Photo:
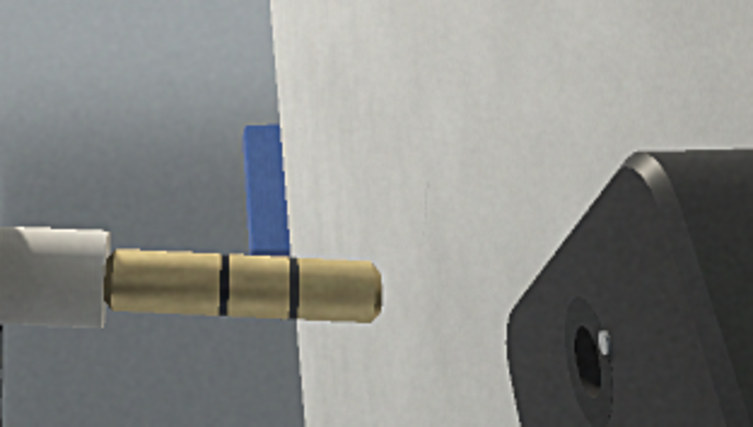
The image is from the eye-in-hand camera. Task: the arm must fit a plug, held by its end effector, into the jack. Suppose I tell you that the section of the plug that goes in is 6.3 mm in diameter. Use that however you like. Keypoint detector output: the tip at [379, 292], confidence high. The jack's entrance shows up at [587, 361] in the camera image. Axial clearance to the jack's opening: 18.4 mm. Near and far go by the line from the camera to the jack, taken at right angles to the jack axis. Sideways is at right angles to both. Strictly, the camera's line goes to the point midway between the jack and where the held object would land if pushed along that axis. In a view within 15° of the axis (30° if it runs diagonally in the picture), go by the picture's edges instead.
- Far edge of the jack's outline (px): [576, 360]
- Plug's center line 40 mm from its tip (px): [15, 275]
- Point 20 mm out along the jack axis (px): [389, 368]
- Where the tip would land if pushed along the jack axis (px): [544, 287]
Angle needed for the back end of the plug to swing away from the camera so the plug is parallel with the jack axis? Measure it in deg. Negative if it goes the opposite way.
-3
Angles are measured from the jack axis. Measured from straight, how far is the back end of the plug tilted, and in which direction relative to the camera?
3°, away from the camera
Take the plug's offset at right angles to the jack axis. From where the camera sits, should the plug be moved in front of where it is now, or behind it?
in front
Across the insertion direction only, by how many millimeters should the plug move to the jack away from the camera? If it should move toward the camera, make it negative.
-9.7 mm
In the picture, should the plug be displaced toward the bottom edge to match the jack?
Yes
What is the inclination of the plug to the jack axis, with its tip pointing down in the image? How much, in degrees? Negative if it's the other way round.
4
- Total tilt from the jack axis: 5 degrees
